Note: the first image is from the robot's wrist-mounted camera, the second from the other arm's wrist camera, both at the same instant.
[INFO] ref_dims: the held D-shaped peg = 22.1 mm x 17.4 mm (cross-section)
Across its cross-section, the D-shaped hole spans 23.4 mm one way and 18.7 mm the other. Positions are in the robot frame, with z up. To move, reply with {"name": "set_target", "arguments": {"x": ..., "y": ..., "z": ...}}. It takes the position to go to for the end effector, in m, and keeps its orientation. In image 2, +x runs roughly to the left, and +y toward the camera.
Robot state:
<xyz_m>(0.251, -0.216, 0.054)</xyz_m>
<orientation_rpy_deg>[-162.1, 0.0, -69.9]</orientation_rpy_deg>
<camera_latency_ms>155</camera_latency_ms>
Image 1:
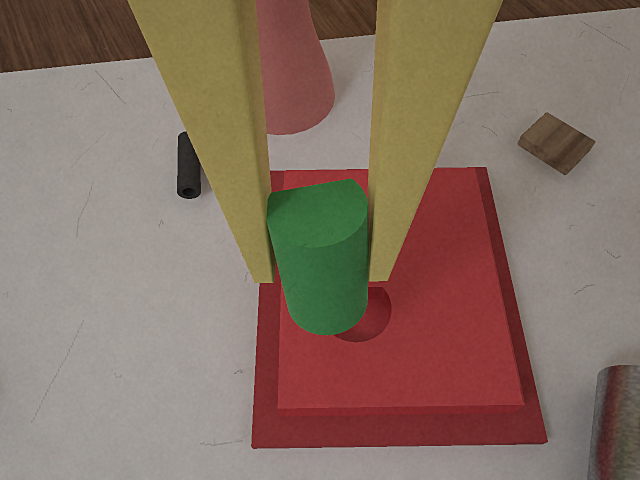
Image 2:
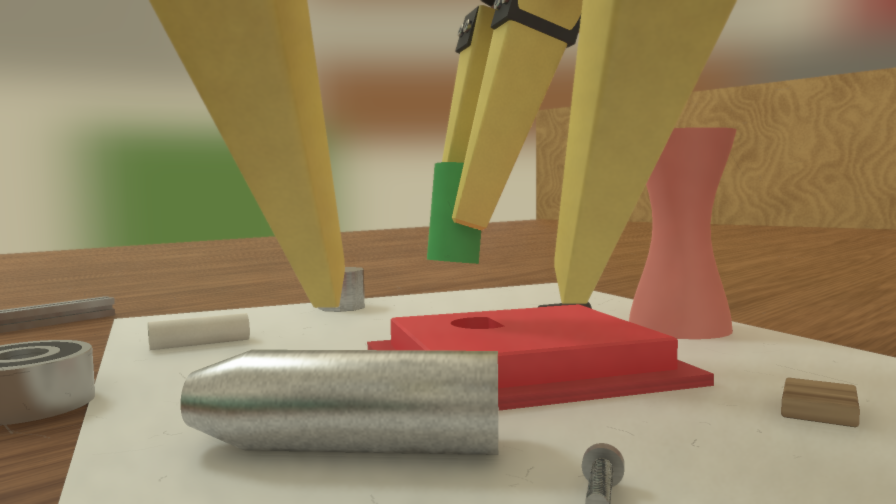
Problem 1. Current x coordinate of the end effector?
0.251
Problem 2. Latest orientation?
[-162.1, 0.0, -69.9]
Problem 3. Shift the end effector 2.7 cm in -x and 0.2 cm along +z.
{"name": "set_target", "arguments": {"x": 0.224, "y": -0.216, "z": 0.056}}
